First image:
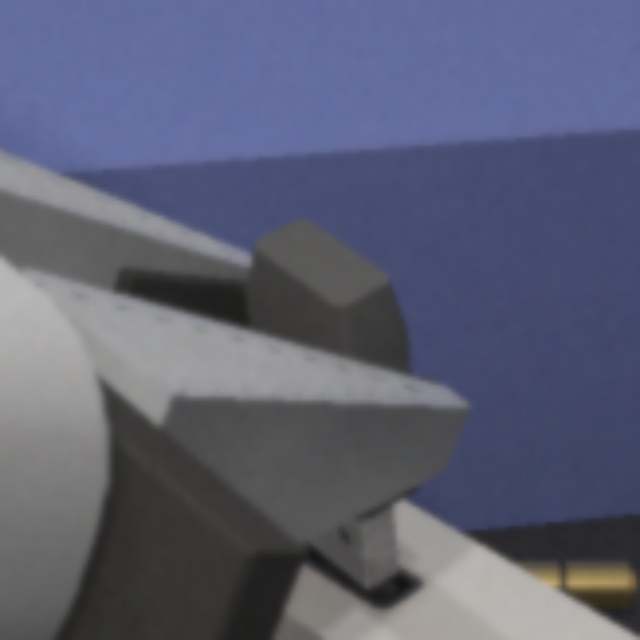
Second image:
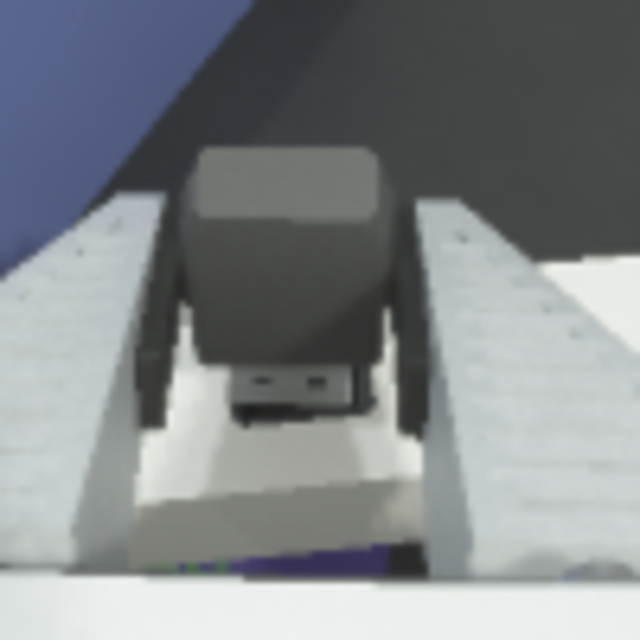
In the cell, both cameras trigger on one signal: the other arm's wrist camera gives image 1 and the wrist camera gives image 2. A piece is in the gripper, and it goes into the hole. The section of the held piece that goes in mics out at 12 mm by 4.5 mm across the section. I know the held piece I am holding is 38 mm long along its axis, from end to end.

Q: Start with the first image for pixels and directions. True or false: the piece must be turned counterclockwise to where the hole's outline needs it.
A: True
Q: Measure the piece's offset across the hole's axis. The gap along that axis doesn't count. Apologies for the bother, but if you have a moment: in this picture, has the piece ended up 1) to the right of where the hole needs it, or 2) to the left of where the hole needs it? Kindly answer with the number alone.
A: 2
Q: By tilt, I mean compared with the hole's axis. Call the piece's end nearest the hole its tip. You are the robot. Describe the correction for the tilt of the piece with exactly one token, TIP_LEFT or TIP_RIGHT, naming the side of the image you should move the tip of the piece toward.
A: TIP_LEFT
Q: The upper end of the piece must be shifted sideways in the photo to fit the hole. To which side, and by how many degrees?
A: Right, 4°
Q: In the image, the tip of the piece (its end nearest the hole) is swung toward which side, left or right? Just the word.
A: right
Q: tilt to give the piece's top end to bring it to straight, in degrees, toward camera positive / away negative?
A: -5°
